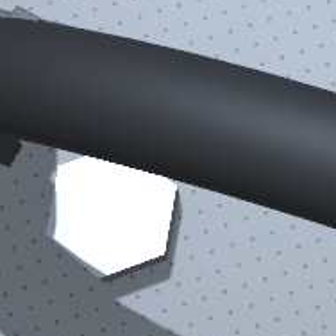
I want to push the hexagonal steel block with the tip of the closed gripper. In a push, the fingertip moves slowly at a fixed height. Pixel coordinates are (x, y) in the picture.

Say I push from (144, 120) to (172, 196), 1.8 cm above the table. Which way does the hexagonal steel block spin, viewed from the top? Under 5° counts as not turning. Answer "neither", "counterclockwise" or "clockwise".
clockwise
